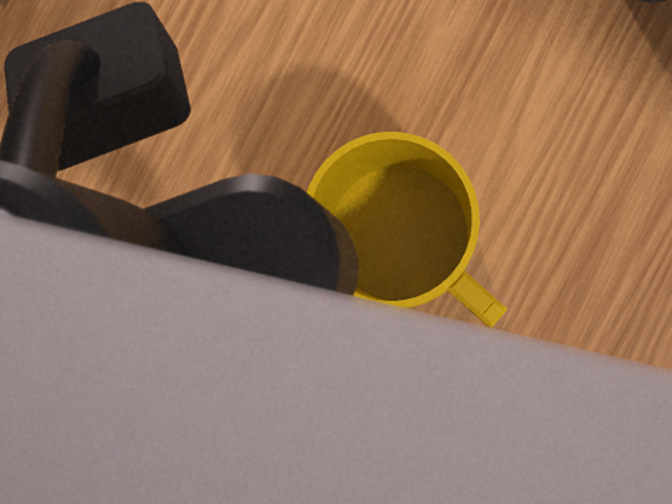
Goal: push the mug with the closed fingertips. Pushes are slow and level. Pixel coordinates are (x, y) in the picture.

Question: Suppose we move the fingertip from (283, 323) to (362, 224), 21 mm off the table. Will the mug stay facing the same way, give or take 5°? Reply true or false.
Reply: false
